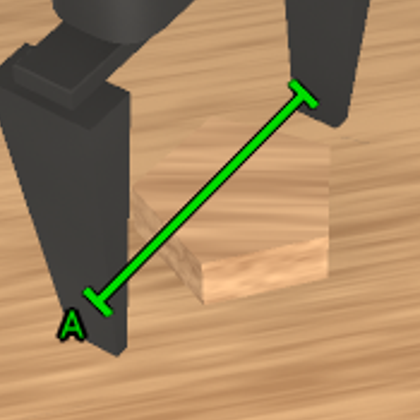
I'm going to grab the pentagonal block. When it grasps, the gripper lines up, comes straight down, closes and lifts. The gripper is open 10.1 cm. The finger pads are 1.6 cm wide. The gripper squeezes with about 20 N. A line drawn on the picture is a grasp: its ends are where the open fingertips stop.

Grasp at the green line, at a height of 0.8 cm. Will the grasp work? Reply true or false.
true
